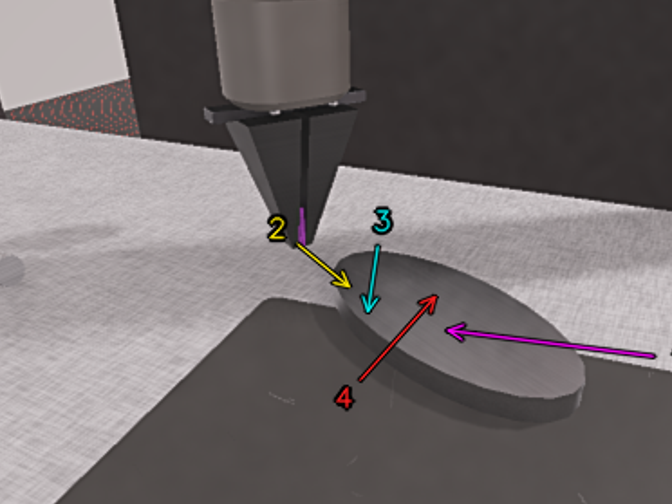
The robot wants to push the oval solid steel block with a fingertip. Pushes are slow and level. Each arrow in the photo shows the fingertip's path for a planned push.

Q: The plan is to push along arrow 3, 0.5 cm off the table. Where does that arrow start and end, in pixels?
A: From (377, 246) to (367, 311)

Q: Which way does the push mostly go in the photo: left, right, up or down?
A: down

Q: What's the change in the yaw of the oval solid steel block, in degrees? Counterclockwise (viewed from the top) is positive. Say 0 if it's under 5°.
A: 27
